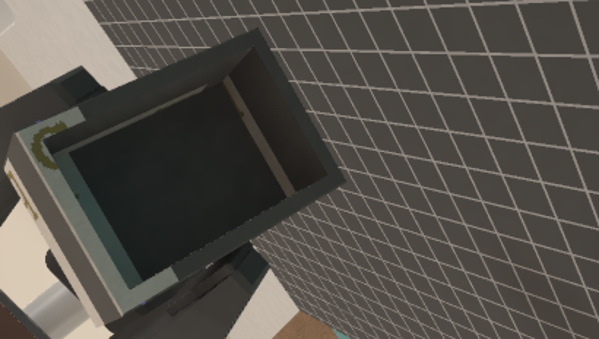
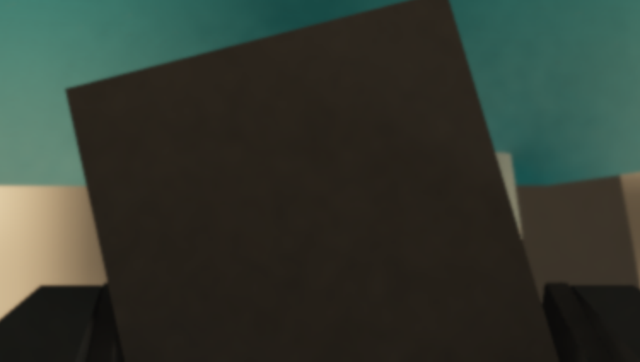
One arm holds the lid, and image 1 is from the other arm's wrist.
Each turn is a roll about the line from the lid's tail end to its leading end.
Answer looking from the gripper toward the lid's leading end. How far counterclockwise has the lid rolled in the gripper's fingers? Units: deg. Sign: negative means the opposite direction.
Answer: 14
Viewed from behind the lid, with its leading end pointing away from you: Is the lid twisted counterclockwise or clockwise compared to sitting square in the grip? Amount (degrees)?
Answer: 14 deg counterclockwise
